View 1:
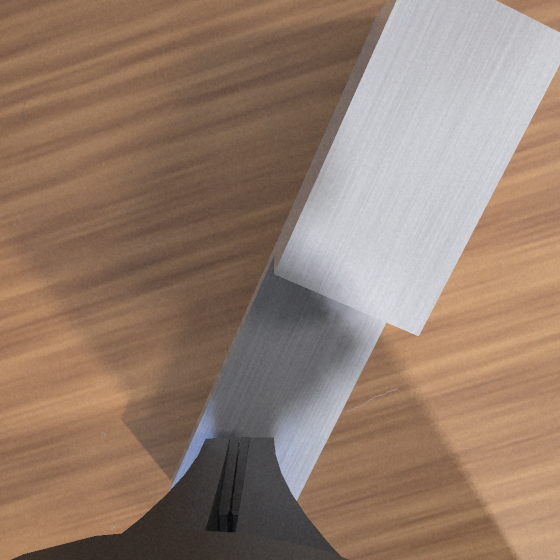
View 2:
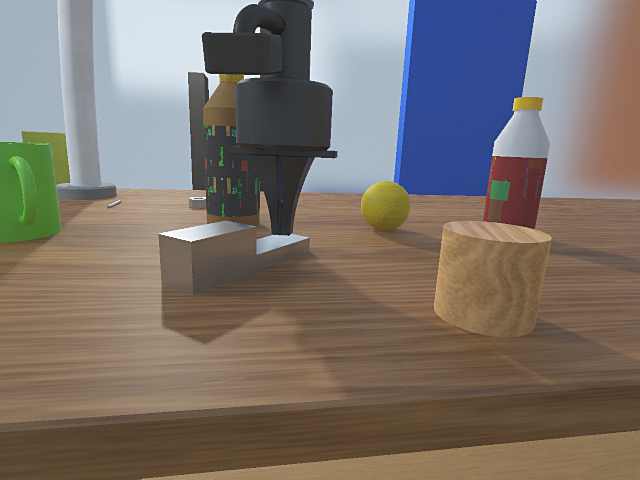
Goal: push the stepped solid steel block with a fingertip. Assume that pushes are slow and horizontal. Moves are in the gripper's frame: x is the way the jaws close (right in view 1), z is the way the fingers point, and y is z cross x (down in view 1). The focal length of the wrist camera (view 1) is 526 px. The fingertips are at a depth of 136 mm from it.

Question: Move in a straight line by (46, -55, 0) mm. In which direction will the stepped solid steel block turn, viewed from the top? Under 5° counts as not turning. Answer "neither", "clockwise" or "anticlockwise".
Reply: anticlockwise

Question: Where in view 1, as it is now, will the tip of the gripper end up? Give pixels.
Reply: (428, 243)

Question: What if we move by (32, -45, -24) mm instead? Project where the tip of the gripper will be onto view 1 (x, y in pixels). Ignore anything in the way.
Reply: (389, 314)
